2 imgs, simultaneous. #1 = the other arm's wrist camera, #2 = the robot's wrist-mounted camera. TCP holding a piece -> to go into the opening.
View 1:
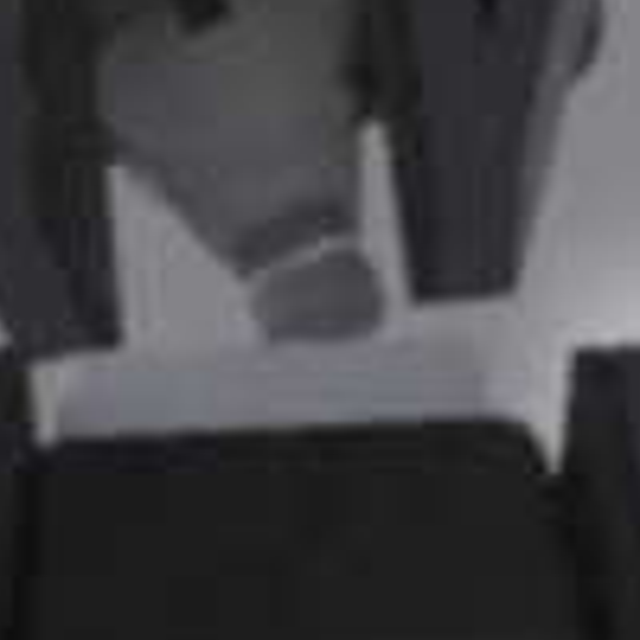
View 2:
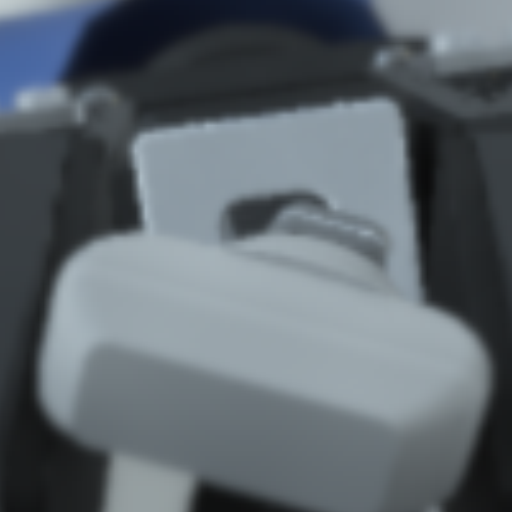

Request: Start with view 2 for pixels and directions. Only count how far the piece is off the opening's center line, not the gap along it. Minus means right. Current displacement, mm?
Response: -3.8 mm
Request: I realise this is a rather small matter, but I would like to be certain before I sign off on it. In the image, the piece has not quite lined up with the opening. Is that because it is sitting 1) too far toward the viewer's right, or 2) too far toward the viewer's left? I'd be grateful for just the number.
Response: 1
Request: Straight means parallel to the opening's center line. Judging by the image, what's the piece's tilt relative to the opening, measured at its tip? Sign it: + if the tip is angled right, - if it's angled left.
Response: 6°
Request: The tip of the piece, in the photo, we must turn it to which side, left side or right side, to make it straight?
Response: left
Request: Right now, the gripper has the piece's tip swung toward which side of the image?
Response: Right
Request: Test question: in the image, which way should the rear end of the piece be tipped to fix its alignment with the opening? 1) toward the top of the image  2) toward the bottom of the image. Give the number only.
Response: 1
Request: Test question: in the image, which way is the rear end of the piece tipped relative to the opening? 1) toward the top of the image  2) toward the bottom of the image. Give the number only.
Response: 2
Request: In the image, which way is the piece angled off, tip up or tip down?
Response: Tip up
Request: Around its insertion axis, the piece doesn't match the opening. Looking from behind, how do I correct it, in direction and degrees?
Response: Counter-clockwise by 22°
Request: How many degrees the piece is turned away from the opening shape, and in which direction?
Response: 22° clockwise
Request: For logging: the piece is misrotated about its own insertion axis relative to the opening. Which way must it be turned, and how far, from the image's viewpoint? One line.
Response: counterclockwise 22 degrees
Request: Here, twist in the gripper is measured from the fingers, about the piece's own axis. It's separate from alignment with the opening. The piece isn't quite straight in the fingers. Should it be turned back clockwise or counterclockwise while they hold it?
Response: It should be turned back counterclockwise, 14 degrees.
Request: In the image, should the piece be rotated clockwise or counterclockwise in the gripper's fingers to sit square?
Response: counterclockwise
